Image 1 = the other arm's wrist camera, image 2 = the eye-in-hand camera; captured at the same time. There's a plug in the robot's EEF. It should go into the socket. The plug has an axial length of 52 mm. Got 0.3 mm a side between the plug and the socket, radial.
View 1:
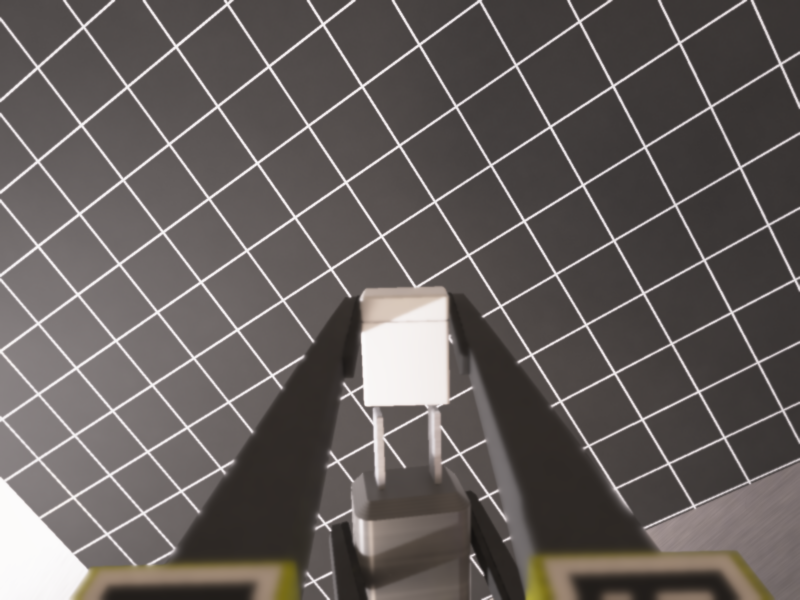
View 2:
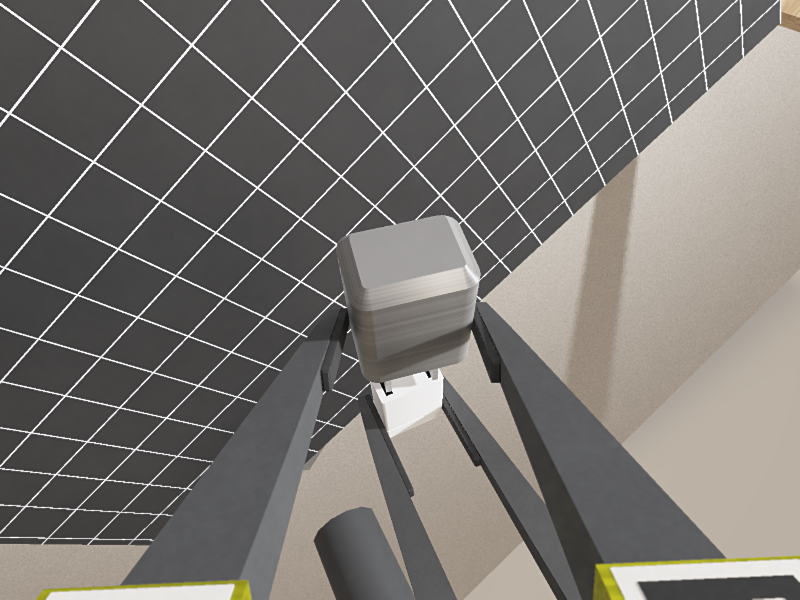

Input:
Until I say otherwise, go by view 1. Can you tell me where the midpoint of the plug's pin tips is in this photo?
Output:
(406, 409)
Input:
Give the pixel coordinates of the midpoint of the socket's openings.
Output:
(407, 395)
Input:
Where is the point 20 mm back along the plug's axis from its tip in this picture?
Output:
(408, 492)
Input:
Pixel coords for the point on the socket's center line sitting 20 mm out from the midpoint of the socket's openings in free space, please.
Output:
(409, 477)
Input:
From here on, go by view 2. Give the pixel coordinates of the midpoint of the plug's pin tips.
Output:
(409, 376)
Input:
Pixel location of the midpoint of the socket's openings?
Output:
(405, 375)
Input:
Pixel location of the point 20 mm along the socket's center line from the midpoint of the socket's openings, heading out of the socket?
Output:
(403, 336)
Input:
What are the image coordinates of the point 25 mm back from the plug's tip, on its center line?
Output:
(408, 327)
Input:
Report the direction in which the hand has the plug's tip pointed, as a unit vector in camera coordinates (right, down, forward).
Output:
[0.02, 0.57, 0.82]
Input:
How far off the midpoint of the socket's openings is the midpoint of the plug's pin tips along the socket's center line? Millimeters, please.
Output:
2 mm
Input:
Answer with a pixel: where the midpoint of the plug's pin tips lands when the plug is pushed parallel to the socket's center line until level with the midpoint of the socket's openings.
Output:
(409, 380)
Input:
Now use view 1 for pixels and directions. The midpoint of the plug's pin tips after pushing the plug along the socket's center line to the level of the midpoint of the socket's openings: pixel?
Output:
(405, 398)
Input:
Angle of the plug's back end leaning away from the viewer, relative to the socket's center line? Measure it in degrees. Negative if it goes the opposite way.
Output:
-2.3
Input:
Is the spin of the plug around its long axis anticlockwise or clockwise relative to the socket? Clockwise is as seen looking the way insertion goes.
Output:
Clockwise
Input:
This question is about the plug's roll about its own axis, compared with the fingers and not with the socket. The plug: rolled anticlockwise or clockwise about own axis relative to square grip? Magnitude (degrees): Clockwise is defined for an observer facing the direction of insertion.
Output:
12.8 deg anticlockwise
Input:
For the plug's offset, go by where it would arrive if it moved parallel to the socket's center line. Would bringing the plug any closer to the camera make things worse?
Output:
Yes
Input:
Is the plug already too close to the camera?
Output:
Yes
